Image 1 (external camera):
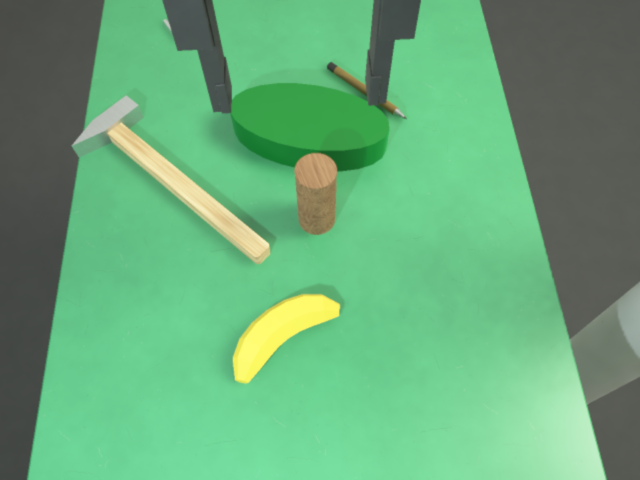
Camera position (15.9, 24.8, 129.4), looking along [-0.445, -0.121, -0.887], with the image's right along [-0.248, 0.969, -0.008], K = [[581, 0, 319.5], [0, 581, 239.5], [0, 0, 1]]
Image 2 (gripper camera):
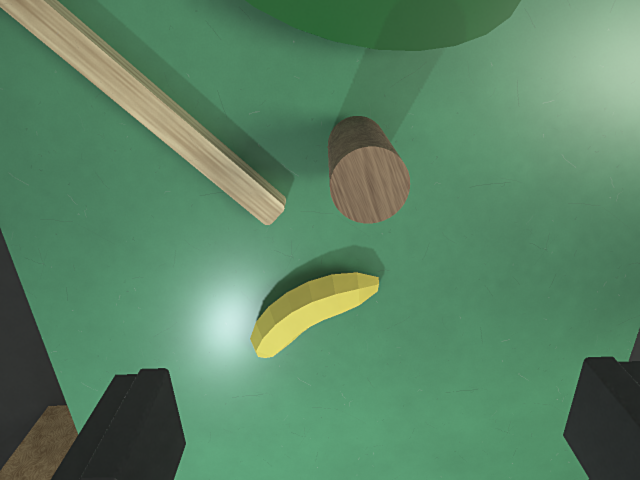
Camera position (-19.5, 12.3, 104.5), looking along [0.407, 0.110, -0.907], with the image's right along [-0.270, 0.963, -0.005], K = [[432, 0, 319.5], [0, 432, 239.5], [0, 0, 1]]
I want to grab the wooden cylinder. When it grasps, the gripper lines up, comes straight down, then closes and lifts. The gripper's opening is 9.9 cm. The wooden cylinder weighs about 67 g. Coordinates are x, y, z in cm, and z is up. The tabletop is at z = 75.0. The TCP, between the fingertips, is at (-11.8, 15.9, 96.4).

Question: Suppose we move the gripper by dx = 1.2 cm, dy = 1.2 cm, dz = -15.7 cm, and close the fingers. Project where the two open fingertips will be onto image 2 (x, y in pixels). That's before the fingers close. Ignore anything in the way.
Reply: (275, 222) and (442, 217)

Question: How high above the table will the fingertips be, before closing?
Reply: 5.7 cm

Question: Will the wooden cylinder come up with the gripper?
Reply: No

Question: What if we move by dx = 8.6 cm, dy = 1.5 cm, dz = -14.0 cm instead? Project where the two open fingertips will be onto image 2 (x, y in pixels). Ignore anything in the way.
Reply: (250, 338) and (407, 334)

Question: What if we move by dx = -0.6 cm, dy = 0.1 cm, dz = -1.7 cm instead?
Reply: (201, 347) and (552, 338)

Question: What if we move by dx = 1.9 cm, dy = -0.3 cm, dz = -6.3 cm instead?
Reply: (210, 318) and (457, 311)
